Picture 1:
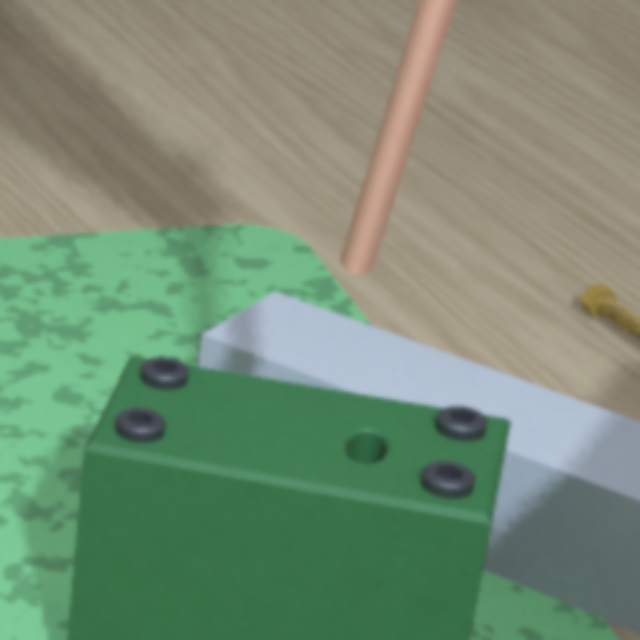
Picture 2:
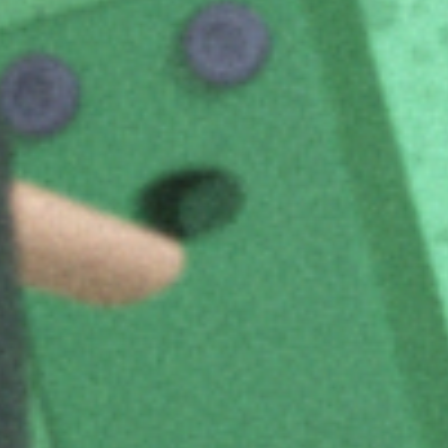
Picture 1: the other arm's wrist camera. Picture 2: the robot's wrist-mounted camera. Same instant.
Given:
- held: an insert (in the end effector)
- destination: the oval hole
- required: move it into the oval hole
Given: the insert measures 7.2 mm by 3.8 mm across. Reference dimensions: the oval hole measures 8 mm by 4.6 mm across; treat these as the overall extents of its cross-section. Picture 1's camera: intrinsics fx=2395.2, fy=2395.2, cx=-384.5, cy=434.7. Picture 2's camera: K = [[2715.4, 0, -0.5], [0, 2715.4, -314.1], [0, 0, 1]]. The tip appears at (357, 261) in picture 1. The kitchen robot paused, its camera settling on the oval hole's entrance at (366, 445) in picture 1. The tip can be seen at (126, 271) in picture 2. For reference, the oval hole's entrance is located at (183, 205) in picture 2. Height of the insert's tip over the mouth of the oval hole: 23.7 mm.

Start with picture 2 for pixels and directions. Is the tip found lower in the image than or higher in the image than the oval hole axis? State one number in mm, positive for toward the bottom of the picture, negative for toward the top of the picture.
4.0
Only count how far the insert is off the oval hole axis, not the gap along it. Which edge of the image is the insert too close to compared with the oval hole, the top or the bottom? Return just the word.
bottom
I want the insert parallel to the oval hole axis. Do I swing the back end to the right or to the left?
Right
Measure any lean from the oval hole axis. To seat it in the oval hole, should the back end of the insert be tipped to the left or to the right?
right
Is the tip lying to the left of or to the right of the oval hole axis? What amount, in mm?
Right, 1.2 mm
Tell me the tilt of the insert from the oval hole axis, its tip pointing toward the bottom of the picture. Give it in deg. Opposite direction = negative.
7
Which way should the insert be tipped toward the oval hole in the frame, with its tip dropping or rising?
rising
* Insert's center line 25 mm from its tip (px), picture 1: (419, 57)
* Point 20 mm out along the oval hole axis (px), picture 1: (390, 295)
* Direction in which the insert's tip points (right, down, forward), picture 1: [-0.12, 0.86, 0.50]
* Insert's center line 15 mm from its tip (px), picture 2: (46, 244)
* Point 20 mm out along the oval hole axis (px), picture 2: (120, 204)
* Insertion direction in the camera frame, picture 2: [0.26, 0.18, 0.95]
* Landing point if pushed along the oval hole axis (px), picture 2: (200, 264)
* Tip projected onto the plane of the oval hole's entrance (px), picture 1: (330, 440)
